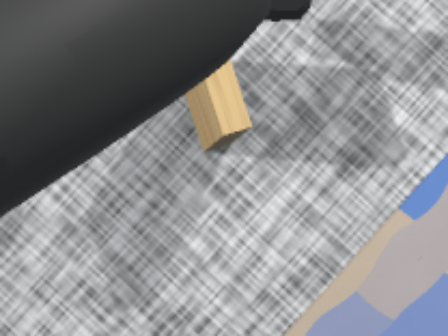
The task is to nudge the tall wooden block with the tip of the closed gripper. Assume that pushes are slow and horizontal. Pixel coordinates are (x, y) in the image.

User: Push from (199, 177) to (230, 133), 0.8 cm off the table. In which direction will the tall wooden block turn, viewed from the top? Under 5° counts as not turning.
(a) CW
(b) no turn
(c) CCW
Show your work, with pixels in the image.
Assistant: In the image, it goes mostly up.
The center of mass is at (212, 95). Projected to the push's height, it's at (204, 103).
The push's line passes right of the center of mass.
Pushing up, right of the center of mass, turns it counterclockwise.
Answer: c
